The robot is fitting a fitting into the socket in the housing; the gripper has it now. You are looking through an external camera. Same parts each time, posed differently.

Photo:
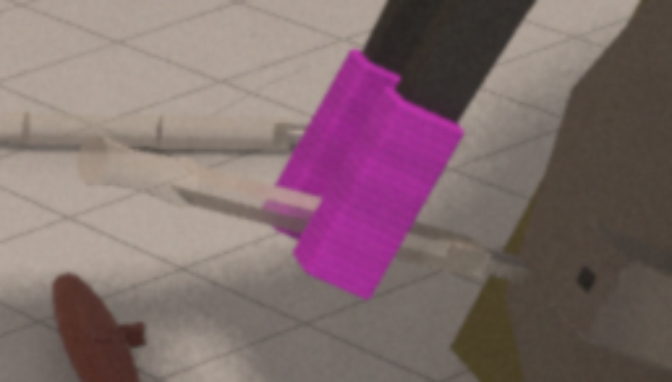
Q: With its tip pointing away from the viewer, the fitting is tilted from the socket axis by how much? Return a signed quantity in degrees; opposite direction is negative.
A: 8.2

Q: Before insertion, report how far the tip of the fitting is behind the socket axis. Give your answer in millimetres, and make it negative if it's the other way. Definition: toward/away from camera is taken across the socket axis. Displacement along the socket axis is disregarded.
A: -0.5

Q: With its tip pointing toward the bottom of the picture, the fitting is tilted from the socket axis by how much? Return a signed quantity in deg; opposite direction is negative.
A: -5.9

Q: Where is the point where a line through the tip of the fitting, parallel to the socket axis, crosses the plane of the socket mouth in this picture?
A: (581, 294)

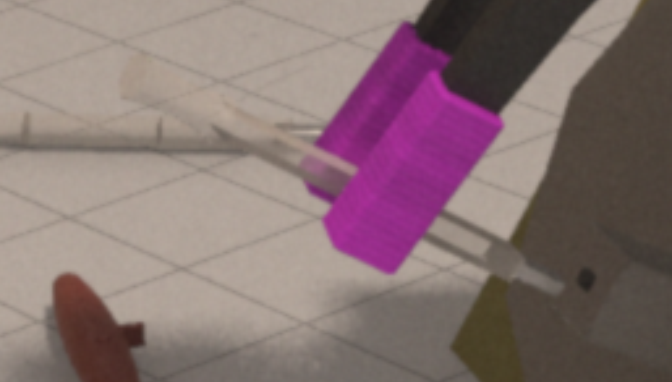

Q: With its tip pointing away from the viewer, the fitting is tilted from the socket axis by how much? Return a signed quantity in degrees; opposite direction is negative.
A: 0.3

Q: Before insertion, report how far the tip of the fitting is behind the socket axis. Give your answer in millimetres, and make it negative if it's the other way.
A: -2.8

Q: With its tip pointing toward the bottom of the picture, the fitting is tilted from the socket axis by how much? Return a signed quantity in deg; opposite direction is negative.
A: 4.0

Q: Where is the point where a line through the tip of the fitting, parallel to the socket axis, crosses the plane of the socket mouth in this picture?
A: (589, 298)

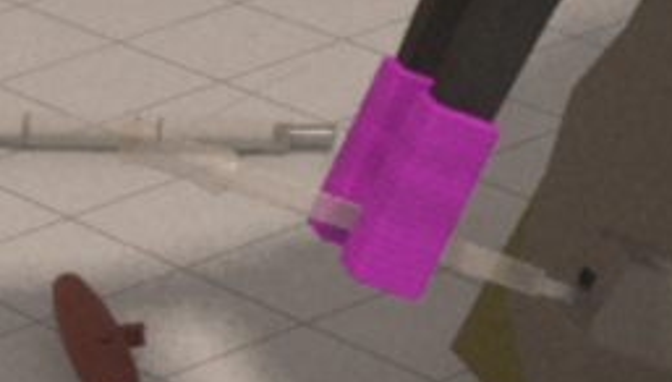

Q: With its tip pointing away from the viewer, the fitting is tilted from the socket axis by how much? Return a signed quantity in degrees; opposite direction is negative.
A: -2.1

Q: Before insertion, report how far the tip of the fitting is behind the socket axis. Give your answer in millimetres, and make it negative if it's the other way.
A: -0.7

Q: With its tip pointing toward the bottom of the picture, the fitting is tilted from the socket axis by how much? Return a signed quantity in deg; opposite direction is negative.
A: -2.3

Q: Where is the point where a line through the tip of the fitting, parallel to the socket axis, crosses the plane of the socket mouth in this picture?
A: (581, 297)

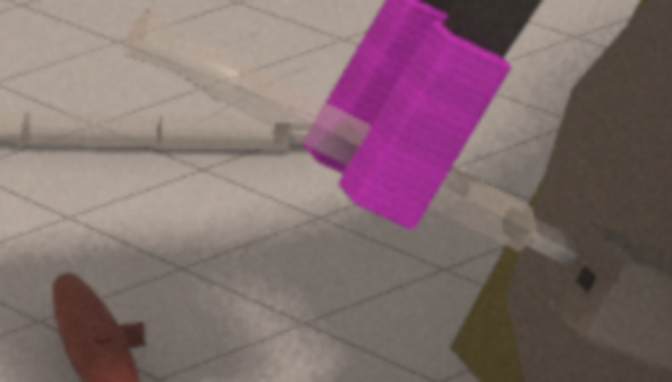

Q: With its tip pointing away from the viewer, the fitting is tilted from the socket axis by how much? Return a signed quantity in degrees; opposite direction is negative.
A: -6.3

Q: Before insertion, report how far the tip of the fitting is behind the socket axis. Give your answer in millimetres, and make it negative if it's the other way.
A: 0.9

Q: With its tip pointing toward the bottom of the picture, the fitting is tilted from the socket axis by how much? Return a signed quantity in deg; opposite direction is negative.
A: 4.7

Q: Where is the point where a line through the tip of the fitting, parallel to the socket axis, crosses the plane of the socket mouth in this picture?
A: (590, 260)

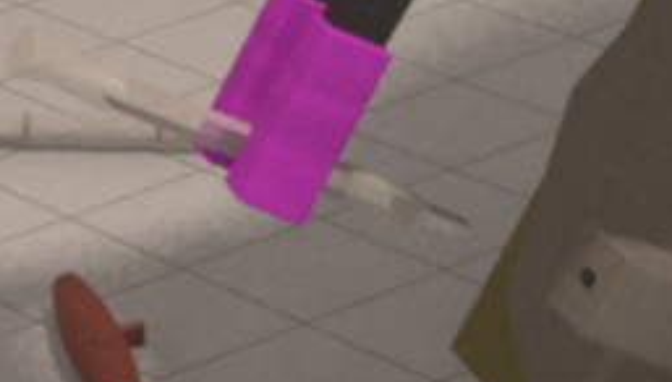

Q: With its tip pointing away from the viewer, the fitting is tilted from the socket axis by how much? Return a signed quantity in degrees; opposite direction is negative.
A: 0.0

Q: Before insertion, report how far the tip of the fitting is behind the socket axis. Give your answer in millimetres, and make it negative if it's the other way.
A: 0.0

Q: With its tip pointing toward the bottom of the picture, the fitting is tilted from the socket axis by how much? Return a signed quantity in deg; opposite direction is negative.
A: 0.0

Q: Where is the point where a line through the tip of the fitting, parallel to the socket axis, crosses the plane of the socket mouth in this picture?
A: (586, 278)

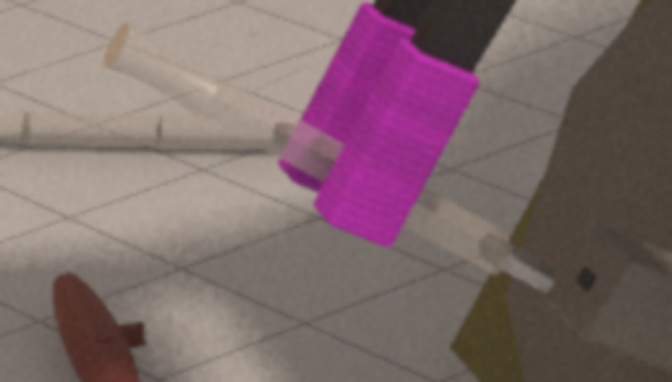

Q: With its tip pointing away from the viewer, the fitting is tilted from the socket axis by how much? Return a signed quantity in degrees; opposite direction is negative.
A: -7.8

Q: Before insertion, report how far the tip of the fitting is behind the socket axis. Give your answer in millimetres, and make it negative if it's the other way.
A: 0.6

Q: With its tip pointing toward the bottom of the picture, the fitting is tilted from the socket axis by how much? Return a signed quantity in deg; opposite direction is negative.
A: 6.5

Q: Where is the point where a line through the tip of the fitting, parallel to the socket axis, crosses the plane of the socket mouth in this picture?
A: (578, 291)

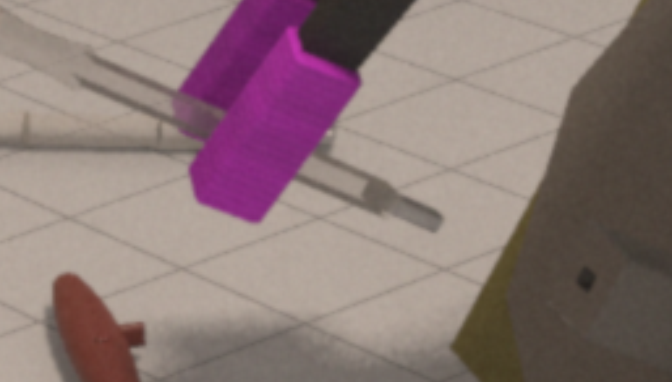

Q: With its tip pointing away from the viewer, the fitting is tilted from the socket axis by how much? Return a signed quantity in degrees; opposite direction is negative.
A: -1.7

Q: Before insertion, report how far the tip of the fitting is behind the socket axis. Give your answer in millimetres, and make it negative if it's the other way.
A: -1.6

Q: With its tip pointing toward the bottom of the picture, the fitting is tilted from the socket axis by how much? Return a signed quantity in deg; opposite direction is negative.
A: 1.5

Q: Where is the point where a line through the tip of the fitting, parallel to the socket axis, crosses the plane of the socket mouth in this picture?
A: (590, 283)
